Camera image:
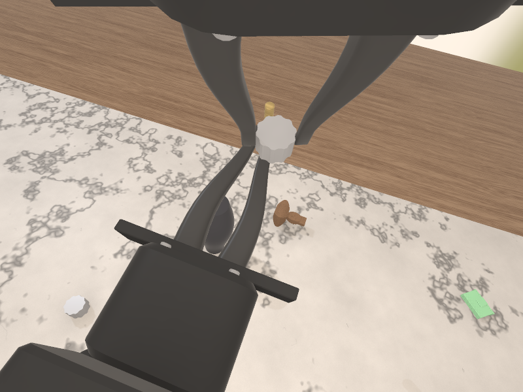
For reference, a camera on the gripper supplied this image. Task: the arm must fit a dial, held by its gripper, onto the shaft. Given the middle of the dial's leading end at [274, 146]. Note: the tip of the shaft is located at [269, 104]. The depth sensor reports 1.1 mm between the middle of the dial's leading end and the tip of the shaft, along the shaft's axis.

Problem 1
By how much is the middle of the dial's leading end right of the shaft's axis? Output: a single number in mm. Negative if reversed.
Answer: 5.0

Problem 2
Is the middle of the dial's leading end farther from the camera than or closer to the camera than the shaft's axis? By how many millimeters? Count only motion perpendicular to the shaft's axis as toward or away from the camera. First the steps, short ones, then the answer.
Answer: Leading end at [274, 146], shaft at [269, 104]
Gap along the axis ≈ 1.1 mm
Pushed straight on, it lands at [274, 148]
Its miss has a component of 42.5 px closer to the camera
Scale that way ≈ 1.47 px/mm
Offset = 42.5 / 1.47 = 28.9 mm
So: Closer, 28.9 mm

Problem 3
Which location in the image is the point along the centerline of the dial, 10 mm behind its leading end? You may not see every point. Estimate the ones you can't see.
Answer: [275, 136]

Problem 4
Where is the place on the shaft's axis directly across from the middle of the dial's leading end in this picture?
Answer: [269, 103]

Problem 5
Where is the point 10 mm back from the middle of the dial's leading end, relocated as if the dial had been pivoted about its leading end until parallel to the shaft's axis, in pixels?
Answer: [275, 136]
